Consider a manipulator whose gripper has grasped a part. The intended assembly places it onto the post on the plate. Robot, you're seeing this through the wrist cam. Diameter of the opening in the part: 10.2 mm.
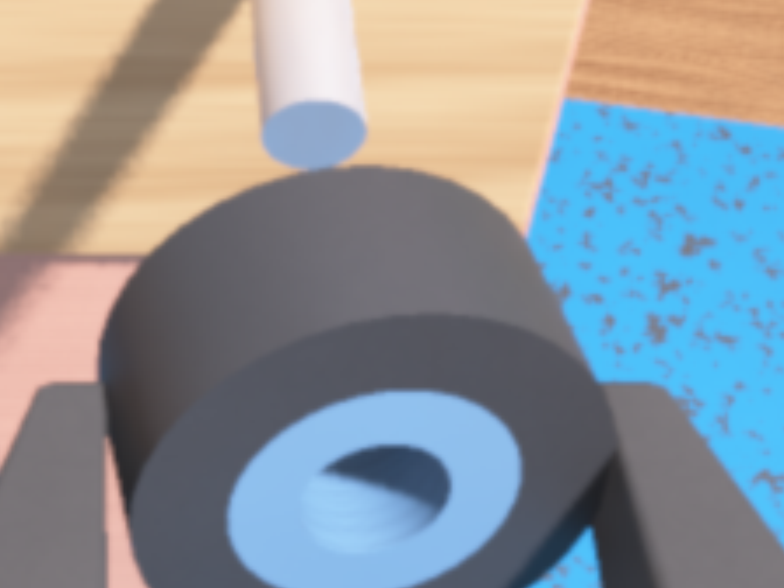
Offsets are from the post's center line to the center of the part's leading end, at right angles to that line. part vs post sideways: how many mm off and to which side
1 mm, left
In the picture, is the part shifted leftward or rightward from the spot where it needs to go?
It's shifted leftward.
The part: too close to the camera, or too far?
Too close
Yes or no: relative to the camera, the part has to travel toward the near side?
No
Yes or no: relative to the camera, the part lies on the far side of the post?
No
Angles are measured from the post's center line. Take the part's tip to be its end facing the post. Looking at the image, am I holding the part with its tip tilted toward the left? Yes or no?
Yes
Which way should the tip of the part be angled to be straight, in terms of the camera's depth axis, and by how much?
Toward the camera, 10°
